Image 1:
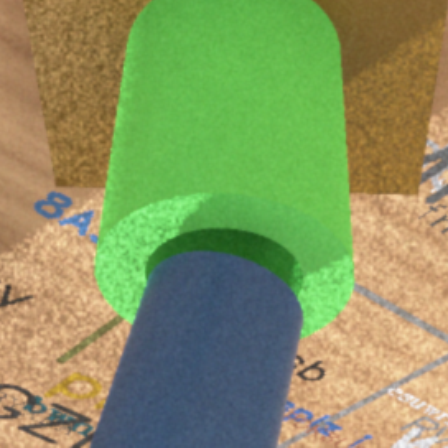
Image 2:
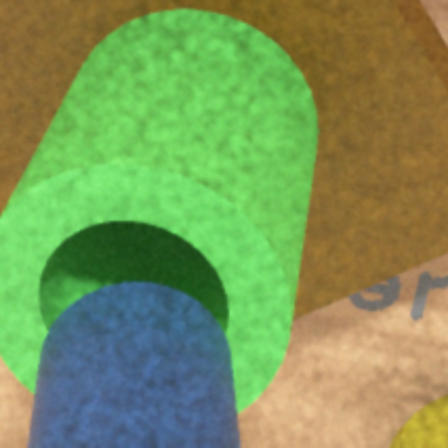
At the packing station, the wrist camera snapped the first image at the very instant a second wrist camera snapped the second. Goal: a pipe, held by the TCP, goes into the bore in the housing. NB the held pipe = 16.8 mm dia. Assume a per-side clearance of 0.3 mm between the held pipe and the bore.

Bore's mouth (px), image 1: [223, 278]
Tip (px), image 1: [223, 305]
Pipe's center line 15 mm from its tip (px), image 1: [188, 432]
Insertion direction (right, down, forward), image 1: [0.07, -0.67, 0.74]
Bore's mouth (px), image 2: [132, 306]
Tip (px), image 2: [135, 369]
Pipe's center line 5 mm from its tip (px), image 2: [135, 403]
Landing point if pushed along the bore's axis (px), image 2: [147, 332]
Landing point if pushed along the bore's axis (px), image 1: [225, 262]
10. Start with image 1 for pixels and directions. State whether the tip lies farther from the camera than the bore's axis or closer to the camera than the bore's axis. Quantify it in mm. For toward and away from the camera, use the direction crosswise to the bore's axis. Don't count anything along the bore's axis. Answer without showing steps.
Closer, 2.9 mm
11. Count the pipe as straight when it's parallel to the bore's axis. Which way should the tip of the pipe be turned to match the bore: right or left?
Left
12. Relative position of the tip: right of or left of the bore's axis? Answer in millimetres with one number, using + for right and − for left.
0.2
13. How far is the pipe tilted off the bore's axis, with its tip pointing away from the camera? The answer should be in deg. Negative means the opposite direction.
2
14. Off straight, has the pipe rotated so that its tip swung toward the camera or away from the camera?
Away from the camera
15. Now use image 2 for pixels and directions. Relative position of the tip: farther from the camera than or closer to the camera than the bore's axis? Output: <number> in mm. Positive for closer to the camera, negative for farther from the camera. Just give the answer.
-2.2
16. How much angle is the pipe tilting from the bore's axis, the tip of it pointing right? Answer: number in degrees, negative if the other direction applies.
-9
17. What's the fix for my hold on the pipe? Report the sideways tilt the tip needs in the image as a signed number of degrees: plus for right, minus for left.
9°
